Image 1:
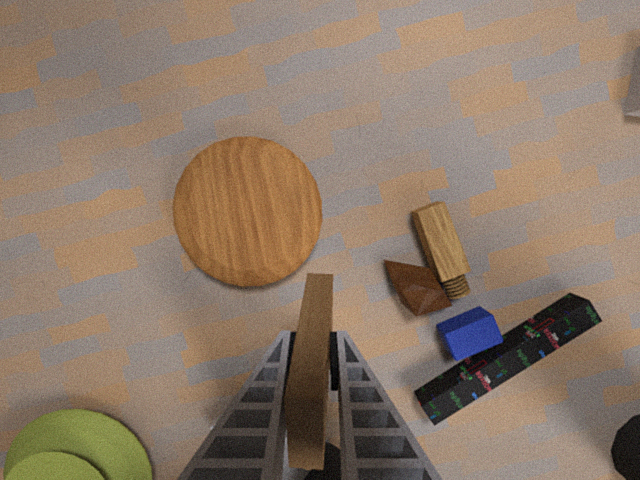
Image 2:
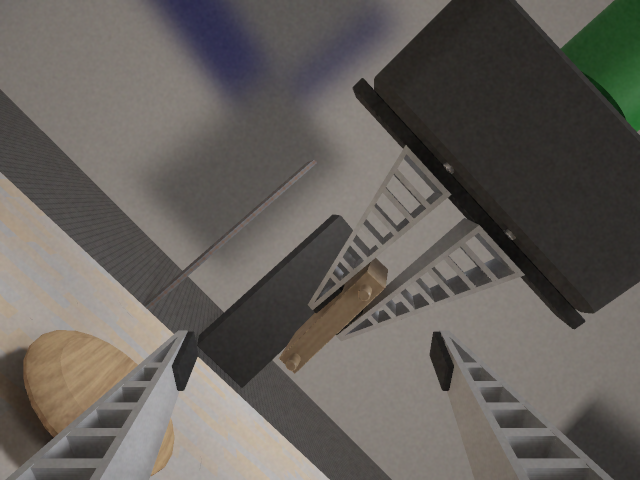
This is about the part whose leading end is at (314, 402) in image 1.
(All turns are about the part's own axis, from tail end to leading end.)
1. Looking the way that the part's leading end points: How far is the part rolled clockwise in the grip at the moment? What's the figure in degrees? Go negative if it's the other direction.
4
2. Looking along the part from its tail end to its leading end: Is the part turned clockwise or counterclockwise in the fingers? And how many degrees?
clockwise, 4°
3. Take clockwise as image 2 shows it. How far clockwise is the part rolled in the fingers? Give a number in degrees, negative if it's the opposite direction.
-4
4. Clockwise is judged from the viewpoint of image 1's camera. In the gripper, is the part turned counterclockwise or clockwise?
clockwise
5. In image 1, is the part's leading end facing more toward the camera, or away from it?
away
